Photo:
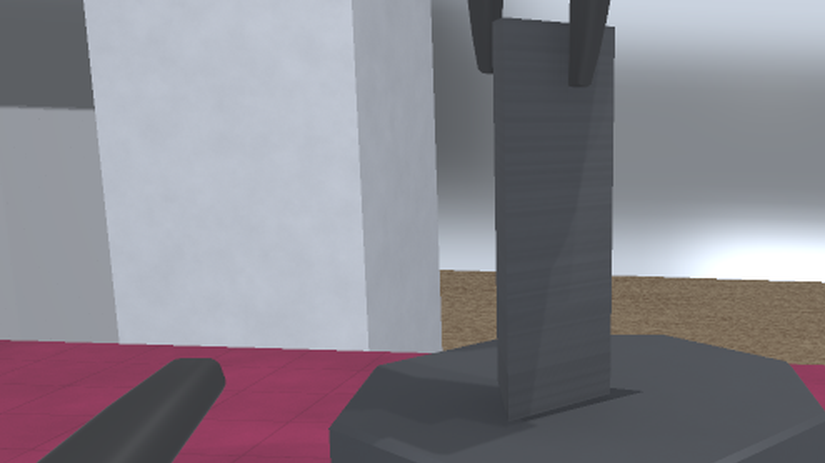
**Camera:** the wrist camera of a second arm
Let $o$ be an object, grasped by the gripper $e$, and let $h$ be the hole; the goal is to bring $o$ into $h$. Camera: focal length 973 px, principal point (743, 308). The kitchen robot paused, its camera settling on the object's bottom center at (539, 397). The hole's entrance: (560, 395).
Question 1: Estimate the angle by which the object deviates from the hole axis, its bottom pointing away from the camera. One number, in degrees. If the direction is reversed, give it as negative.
2
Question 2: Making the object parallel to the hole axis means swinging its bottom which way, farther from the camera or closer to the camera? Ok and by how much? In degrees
2° closer
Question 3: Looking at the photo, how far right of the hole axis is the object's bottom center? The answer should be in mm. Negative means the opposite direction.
-4.7
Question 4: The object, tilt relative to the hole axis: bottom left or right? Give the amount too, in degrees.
0°
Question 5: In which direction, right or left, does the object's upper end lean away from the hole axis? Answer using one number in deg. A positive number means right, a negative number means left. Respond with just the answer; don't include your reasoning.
0
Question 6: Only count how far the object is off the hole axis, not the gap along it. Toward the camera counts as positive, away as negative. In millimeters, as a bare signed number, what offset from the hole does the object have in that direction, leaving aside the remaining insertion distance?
6.7
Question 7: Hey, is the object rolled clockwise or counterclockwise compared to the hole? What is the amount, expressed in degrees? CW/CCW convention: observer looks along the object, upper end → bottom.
2° counterclockwise
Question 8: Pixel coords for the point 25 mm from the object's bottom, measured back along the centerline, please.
(538, 287)
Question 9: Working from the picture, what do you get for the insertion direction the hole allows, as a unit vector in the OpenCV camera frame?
[-0.03, 0.98, 0.21]
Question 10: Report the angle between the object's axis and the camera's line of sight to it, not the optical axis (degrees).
71
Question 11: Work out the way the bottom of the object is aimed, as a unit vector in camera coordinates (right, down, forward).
[-0.04, 0.97, 0.23]
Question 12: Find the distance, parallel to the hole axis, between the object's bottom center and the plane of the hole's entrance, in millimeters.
1.8 mm
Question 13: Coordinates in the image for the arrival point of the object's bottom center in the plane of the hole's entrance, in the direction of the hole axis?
(539, 405)
